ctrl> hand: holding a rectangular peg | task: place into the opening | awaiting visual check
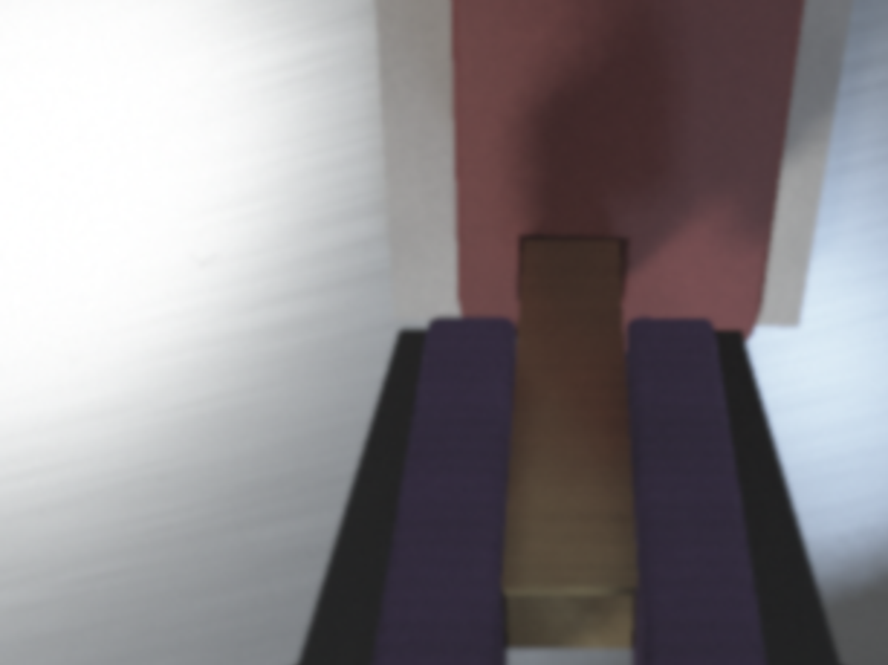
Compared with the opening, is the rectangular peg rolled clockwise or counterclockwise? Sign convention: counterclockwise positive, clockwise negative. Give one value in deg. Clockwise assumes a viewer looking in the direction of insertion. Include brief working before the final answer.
Across its tip, its midline runs from (524, 263) to (617, 264)
Matched to the opening, that would run from (524, 262) to (617, 265)
So it's rolled about 2° counterclockwise
Answer: 2
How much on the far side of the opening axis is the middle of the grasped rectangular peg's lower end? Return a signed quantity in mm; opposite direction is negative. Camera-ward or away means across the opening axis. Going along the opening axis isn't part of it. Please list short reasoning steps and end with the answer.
Tip at (571, 264), opening at (572, 269)
Gap along the axis ≈ 0.2 mm
Pushed straight in, it lands at (571, 262)
Its miss has a component of 6.2 px towards the camera
Scale that way ≈ 8.99 px/mm
Offset = 6.2 / 8.99 = 0.7 mm
Answer: -0.7
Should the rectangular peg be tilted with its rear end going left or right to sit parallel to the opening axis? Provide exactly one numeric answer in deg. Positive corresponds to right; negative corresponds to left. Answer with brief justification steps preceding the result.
Tip at (571, 264)
30 mm back along its center line: (570, 528)
If it were straight, that would be at (570, 531)
The difference has a component of 0.1 px right
At about 14.78 px/mm, that's 0.1 / 14.78 = 0.0 mm
Its rear end leans asin(0.0 / 30) = 0° that way
Answer: 0
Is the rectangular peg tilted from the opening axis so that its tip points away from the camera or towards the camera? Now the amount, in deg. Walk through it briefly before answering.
Tip at (571, 264)
30 mm back along its center line: (570, 528)
If it were straight, that would be at (570, 531)
The difference has a component of 2.4 px towards the camera
At about 10.22 px/mm, that's 2.4 / 10.22 = 0.2 mm
Its rear end leans asin(0.2 / 30) = 0° that way
Answer: 0°
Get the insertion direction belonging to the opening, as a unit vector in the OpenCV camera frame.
[-0.01, -0.51, 0.86]
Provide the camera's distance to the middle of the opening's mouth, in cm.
10.8 cm
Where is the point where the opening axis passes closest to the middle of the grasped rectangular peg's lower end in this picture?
(572, 270)
